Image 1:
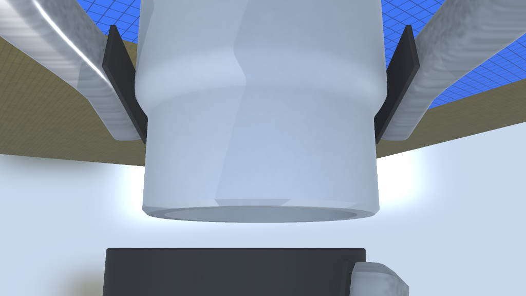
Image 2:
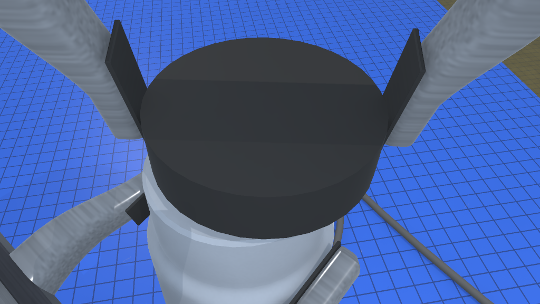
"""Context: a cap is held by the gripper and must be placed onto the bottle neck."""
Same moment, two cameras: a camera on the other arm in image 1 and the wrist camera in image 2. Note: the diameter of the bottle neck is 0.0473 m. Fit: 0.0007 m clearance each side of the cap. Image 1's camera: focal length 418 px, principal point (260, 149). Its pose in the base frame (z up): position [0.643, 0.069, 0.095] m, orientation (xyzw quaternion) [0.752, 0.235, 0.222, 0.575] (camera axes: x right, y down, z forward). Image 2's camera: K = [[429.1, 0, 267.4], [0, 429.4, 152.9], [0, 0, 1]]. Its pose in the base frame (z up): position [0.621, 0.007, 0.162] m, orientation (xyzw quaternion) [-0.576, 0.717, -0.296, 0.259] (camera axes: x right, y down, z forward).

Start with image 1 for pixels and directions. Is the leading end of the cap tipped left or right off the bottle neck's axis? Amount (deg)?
0°
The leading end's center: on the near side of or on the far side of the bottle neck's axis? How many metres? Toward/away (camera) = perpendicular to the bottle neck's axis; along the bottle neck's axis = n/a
0.0035 m to the far side
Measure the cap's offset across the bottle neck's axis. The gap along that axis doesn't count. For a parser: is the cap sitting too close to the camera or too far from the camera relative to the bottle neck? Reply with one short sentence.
It is too far from the camera.
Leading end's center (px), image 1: (238, 248)
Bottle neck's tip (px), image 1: (260, 216)
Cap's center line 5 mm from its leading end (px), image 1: (237, 272)
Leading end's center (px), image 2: (263, 145)
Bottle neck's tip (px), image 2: (239, 161)
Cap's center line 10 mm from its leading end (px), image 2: (264, 112)
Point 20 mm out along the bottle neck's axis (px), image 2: (237, 97)
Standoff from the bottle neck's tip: 0.0063 m
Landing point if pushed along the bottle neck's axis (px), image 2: (263, 163)
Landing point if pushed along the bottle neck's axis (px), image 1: (238, 217)
